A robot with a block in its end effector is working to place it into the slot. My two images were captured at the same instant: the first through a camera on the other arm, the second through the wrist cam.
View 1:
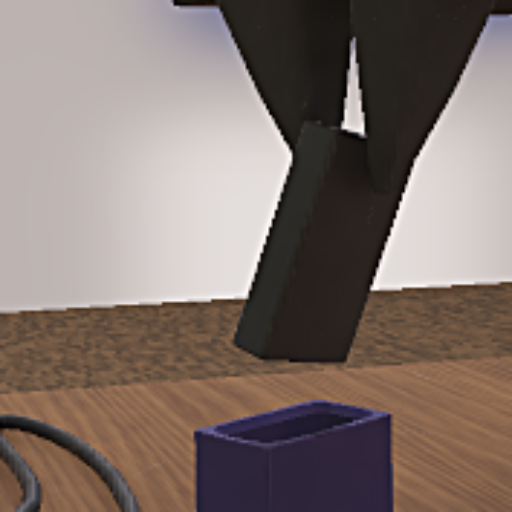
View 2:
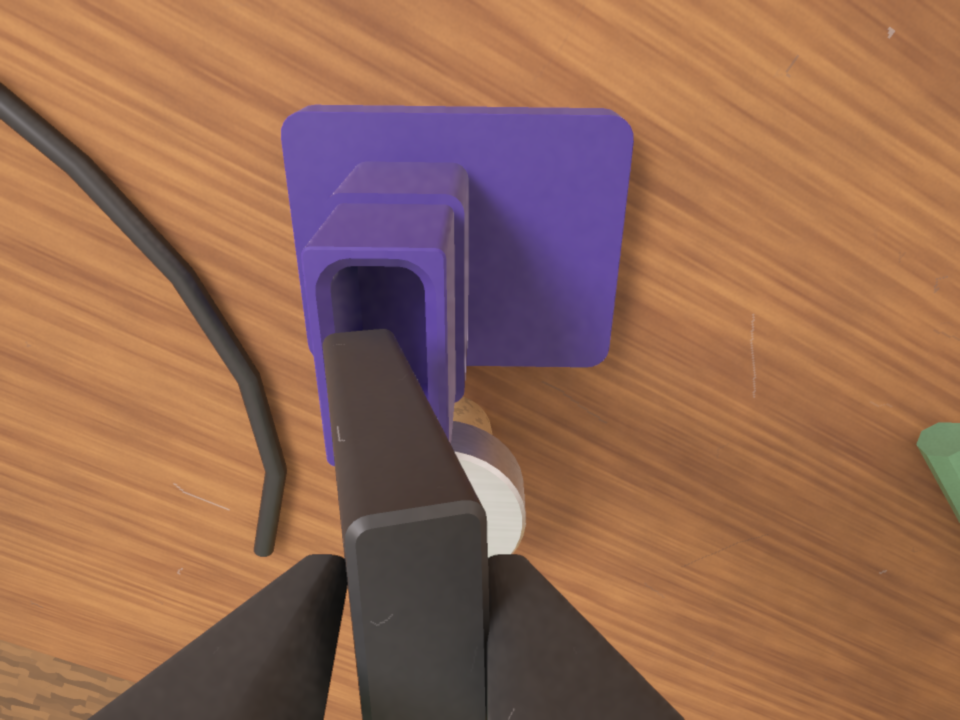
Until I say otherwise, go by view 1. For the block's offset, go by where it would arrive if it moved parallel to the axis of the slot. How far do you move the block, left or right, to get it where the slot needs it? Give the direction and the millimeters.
1 mm right
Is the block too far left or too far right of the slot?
left
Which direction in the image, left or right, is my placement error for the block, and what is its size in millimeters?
Left, 1 mm
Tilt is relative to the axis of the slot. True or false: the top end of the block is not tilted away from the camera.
True
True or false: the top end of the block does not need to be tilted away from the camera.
False
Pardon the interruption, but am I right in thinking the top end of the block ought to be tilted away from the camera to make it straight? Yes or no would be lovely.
Yes
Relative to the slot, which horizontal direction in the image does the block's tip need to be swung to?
Right
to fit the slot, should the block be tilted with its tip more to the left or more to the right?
right
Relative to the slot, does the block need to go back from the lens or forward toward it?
Back from the lens, 1 mm.
